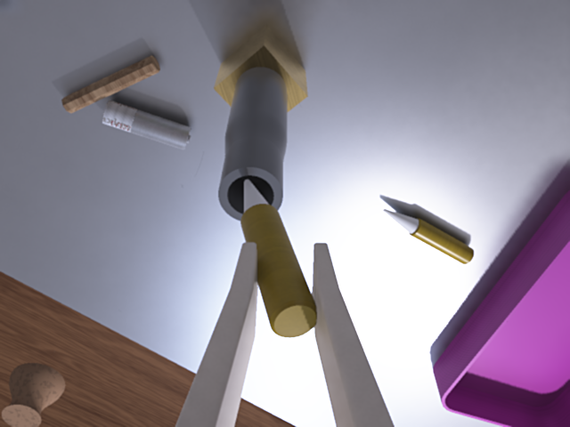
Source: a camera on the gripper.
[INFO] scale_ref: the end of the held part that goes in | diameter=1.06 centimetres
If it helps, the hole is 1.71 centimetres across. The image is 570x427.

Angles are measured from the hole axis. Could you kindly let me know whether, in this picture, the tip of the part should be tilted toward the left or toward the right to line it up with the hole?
The tip should be tilted toward the right.

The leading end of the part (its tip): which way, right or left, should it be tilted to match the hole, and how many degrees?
Right, 13°

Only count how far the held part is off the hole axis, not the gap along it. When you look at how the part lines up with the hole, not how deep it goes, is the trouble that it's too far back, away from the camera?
No

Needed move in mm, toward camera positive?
-5.8 mm

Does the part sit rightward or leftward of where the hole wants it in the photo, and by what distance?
Leftward, 1.8 mm

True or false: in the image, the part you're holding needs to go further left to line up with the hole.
False
